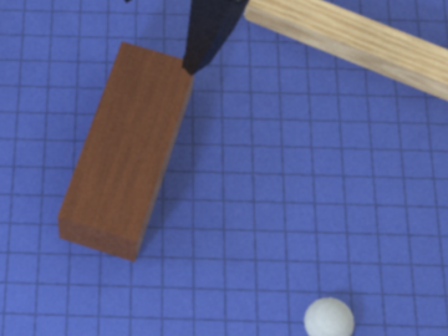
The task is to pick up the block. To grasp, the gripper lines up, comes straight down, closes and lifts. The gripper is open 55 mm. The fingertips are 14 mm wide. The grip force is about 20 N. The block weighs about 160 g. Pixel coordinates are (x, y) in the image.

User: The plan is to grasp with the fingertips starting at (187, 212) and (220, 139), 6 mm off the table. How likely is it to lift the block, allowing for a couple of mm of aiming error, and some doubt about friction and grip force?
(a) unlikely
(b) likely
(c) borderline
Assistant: a
